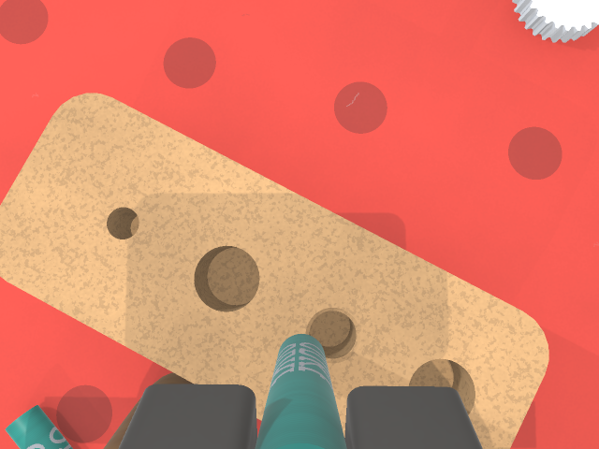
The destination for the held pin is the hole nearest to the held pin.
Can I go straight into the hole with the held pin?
Not yet. Move the held pin 6.8 mm right and 3.0 mm up in the image. Then guide it straight in.
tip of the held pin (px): (301, 357)
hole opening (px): (333, 335)
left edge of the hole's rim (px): (309, 335)
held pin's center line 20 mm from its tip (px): (301, 387)
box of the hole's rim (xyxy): [309, 311, 356, 359]
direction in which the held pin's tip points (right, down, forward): [0.00, 0.08, 1.00]
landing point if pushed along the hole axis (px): (301, 349)
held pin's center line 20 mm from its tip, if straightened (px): (301, 387)
